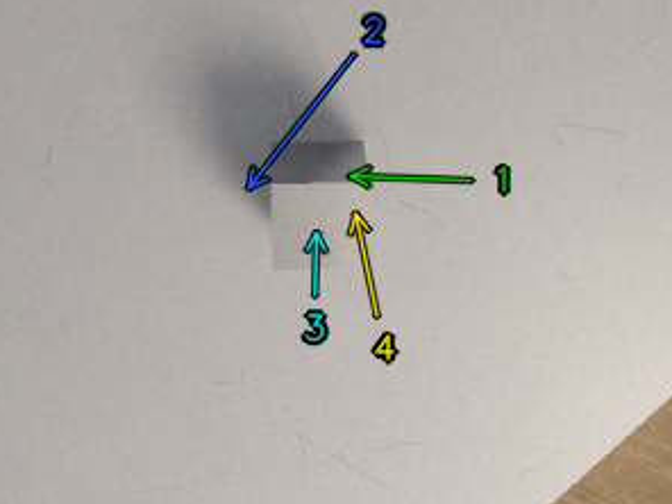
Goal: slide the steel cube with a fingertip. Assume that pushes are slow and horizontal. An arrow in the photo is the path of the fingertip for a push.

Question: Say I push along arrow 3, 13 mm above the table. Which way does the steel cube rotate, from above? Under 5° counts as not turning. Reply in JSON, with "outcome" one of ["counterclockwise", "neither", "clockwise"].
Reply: {"outcome": "neither"}
